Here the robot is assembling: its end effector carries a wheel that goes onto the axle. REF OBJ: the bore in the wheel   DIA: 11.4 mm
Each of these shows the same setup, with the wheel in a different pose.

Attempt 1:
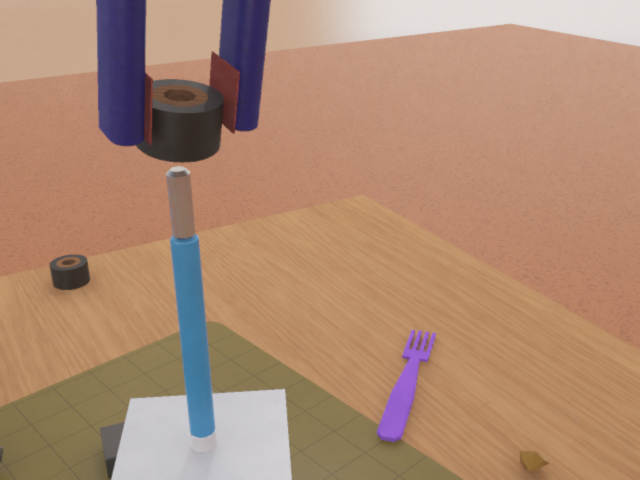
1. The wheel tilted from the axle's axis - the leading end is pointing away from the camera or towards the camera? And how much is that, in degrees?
away, 9°
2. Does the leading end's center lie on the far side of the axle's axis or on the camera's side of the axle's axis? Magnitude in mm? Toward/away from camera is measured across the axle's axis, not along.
far side, 1.9 mm
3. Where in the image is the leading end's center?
[177, 144]
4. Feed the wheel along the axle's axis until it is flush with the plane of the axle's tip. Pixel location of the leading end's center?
[179, 167]

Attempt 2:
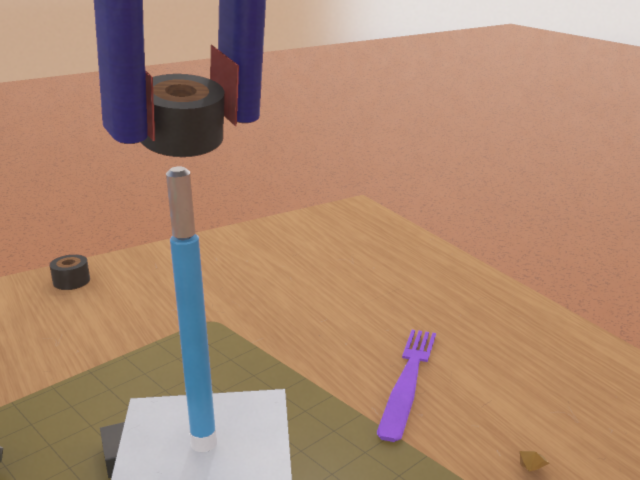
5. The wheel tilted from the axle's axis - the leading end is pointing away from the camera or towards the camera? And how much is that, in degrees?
away, 11°
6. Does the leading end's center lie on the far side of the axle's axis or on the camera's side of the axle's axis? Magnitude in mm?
far side, 6.4 mm
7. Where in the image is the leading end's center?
[181, 138]
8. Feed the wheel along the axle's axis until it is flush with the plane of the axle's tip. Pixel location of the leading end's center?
[183, 163]

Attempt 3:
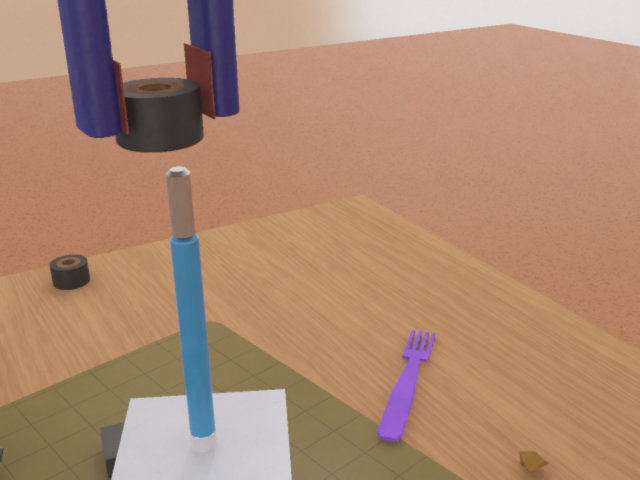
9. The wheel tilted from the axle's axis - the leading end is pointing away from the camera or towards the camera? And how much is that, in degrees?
0°
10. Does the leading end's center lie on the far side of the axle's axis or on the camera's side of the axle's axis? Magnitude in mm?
camera's side, 1.9 mm
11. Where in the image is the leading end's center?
[160, 140]
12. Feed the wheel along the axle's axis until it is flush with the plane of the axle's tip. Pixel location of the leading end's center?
[163, 171]

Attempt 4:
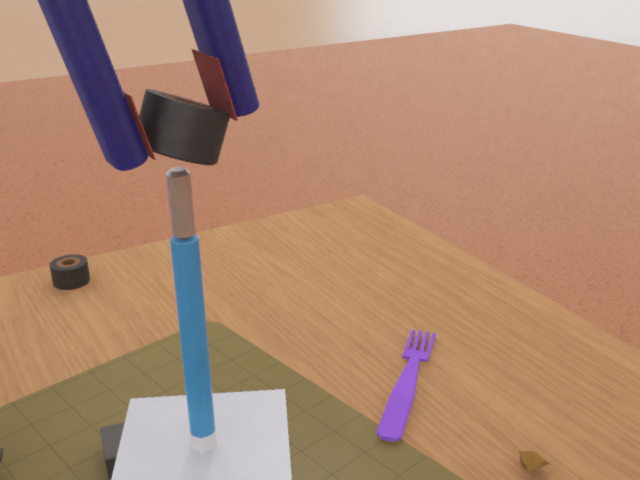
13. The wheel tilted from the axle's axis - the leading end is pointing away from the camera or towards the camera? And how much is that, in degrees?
towards, 9°
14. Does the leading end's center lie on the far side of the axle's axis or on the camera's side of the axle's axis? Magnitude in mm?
camera's side, 2.8 mm
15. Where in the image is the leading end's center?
[175, 153]
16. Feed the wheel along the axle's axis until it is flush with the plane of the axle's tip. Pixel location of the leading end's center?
[177, 171]

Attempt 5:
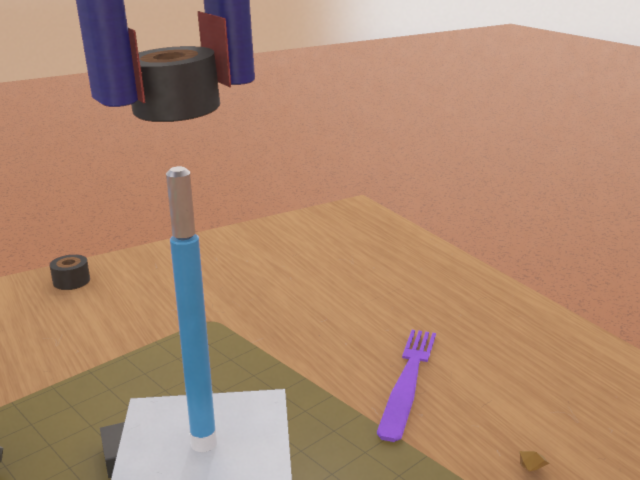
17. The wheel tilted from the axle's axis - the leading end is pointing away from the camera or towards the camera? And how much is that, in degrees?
away, 1°
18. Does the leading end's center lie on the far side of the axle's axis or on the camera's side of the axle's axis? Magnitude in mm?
camera's side, 0.8 mm
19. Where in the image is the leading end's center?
[177, 109]
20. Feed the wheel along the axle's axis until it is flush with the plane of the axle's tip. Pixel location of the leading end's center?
[182, 169]

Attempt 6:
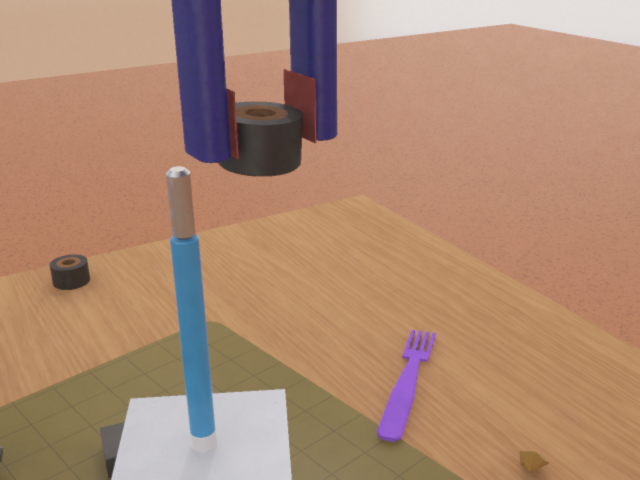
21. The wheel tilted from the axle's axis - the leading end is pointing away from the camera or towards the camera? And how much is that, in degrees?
away, 1°
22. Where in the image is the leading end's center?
[259, 162]
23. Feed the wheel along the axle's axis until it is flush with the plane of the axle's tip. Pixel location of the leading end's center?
[259, 166]

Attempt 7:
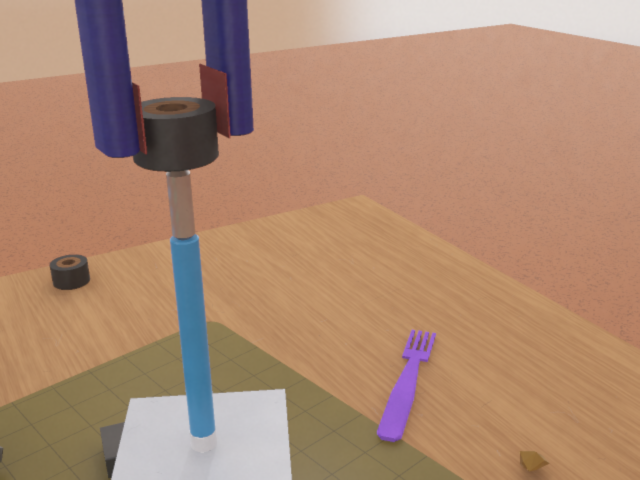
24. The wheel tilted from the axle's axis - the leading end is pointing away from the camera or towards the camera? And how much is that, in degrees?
0°
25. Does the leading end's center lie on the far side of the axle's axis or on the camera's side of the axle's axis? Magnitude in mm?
0.0 mm
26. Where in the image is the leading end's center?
[176, 158]
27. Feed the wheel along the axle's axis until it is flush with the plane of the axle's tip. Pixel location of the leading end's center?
[177, 169]

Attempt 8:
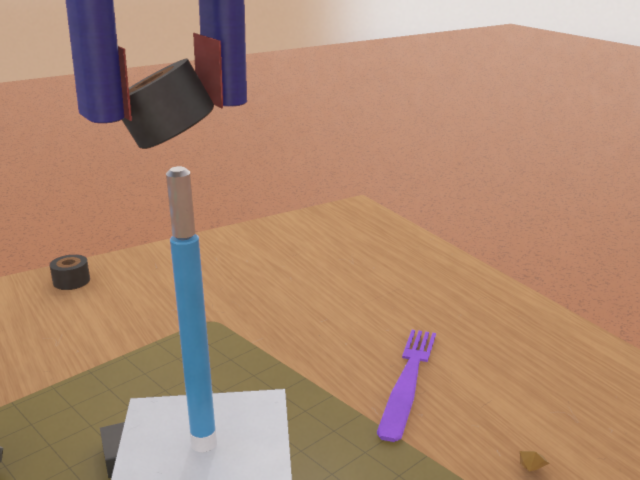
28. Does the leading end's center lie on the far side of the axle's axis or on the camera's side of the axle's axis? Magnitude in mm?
camera's side, 1.3 mm
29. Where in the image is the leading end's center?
[177, 127]
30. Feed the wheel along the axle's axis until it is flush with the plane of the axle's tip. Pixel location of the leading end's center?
[181, 169]
